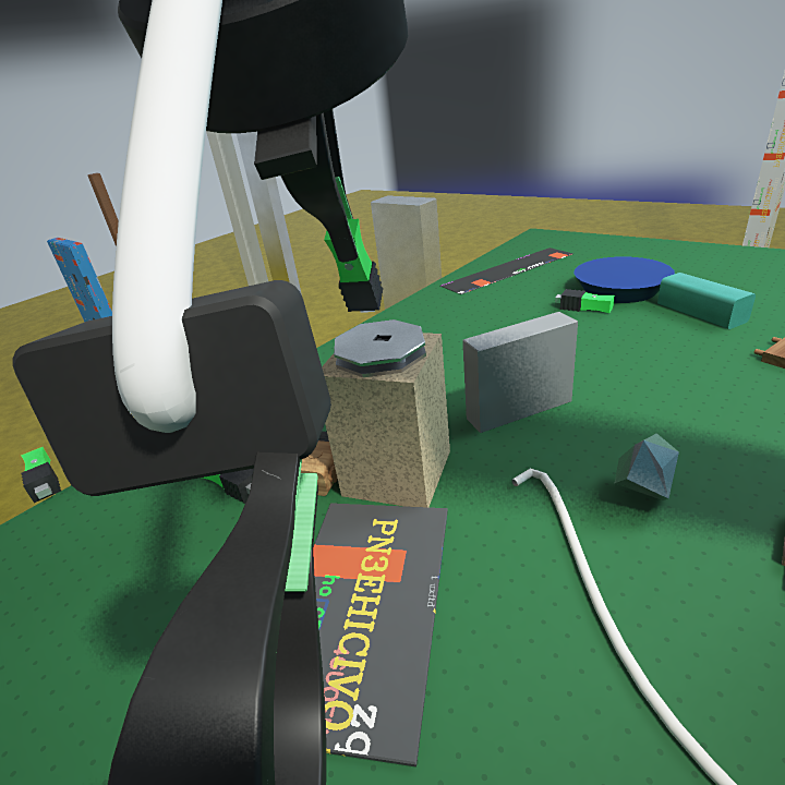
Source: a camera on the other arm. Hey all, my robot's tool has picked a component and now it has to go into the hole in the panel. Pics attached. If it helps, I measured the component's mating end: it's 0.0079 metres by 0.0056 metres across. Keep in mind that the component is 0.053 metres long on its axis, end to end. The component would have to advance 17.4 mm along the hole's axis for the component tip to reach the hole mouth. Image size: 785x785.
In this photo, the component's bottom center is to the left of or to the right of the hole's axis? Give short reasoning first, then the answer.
Bottom at [368, 308], hole at [382, 337]
Gap along the axis ≈ 17.4 mm
Pushed straight in, it lands at [372, 337]
Its miss has a component of 9.5 px left
Scale that way ≈ 1.82 px/mm
Offset = 9.5 / 1.82 = 5.2 mm
Final answer: Left
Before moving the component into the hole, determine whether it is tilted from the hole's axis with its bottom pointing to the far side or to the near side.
Far side
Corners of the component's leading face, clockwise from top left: [362, 304], [376, 304], [374, 311], [360, 312]
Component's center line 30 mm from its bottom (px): [354, 266]
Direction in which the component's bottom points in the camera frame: [0.19, 0.54, 0.82]
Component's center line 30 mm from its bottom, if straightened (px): [360, 252]
